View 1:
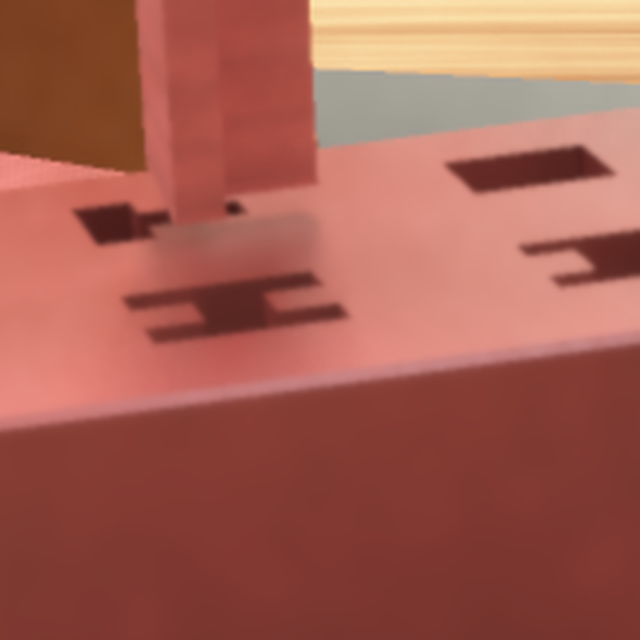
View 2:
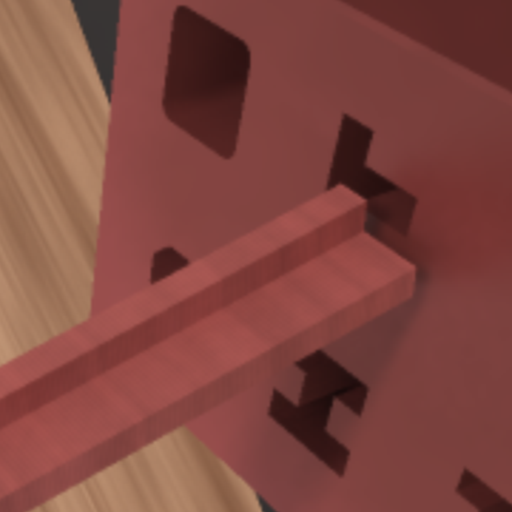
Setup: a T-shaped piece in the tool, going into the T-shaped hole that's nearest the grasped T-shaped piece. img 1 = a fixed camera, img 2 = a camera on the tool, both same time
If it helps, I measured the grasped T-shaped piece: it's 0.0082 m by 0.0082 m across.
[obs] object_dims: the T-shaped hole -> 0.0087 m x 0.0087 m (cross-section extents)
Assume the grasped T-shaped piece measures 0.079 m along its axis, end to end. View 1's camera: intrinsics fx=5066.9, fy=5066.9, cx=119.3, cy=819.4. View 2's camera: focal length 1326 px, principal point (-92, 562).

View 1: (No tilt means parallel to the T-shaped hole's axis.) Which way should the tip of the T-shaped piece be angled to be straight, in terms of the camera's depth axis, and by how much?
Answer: Toward the camera, 10.8°
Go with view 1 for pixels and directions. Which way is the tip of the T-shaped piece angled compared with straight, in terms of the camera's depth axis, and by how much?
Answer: Away from the camera, 10.8°
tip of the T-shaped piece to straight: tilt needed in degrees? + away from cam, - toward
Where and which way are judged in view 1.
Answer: -10.8°
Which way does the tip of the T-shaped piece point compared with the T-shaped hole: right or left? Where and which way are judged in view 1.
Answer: Left
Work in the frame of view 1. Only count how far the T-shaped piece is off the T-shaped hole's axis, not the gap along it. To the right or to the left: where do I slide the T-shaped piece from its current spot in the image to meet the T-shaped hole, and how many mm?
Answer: To the left, 4.0 mm
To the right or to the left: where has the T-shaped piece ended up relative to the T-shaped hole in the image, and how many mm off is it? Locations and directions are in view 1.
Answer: To the right, 4.0 mm
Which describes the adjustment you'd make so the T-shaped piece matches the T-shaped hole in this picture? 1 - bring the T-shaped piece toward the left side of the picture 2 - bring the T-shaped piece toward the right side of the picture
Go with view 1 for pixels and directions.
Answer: 1
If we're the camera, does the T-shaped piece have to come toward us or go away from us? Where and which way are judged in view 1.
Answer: away from us
